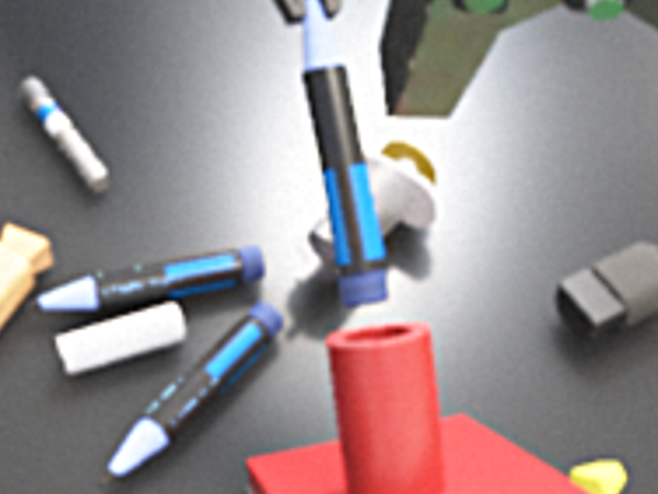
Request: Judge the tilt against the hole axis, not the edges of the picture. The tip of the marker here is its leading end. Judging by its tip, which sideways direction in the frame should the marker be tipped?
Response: Left

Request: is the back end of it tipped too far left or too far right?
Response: left

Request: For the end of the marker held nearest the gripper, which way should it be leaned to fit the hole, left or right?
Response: right

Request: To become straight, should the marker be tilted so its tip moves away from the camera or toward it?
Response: It should be tilted so its tip moves away from the camera.

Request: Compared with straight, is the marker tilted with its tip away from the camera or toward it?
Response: It's tilted with its tip toward the camera.

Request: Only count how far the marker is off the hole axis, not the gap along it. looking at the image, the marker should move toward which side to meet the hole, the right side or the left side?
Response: the right side

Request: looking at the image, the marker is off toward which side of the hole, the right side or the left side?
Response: the left side

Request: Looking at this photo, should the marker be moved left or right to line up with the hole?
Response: It should be moved right.
